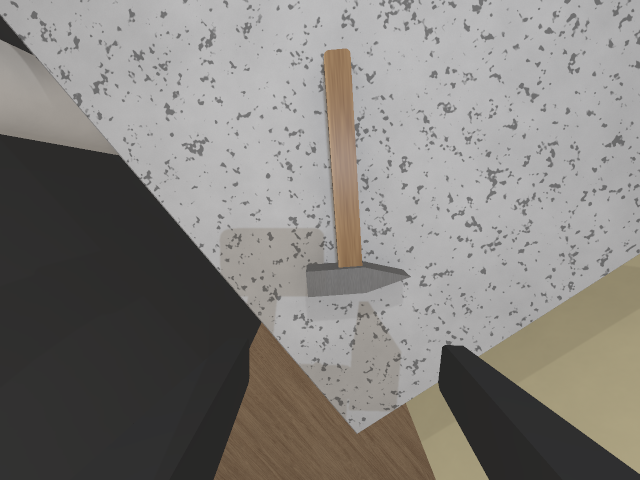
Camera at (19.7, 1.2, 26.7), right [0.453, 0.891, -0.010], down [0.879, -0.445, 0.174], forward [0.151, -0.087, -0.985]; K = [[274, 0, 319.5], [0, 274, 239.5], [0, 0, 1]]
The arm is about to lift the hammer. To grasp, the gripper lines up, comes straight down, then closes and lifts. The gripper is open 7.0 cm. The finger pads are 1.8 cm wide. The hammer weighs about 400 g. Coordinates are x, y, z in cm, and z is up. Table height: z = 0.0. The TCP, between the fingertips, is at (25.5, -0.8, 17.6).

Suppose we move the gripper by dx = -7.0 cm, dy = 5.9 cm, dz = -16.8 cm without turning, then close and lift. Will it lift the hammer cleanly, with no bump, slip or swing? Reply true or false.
false

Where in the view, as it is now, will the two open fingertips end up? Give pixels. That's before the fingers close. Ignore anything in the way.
(316, 159) and (392, 161)
